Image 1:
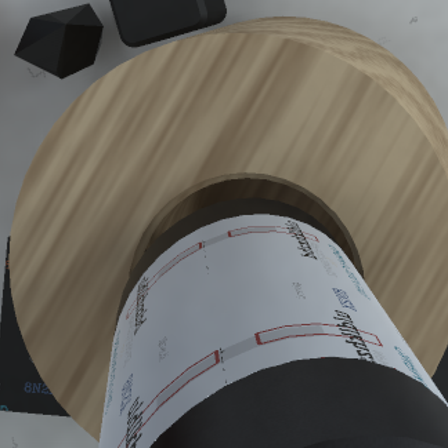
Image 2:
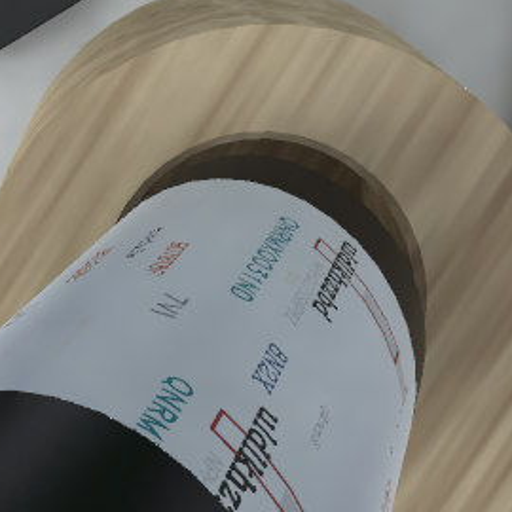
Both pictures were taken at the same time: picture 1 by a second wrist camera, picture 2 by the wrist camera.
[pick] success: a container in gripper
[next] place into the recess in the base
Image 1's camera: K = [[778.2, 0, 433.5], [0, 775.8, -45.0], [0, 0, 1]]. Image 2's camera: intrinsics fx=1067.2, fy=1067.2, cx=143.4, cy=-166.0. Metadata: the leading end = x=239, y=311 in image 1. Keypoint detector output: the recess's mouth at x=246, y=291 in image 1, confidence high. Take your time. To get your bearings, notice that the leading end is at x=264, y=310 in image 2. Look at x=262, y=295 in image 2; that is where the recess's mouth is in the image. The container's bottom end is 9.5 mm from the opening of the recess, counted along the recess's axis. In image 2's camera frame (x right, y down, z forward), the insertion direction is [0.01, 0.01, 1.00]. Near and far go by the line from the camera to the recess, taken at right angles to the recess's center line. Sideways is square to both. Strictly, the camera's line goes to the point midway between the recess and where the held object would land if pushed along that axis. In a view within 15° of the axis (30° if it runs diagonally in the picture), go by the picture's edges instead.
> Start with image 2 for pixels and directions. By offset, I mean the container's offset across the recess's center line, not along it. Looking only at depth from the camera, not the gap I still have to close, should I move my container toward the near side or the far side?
Toward the far side.
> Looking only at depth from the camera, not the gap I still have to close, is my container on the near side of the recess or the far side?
It's on the near side.
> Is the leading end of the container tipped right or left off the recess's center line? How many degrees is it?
20 deg right
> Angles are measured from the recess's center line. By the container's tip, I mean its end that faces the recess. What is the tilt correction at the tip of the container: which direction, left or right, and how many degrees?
Left, 20°
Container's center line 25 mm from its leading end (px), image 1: x=250, y=355
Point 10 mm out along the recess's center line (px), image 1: x=236, y=308
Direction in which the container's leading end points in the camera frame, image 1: [-0.33, 0.04, 0.94]
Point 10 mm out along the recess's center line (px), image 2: x=268, y=318
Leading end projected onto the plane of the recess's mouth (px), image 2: x=259, y=288
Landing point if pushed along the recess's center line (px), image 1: x=248, y=295
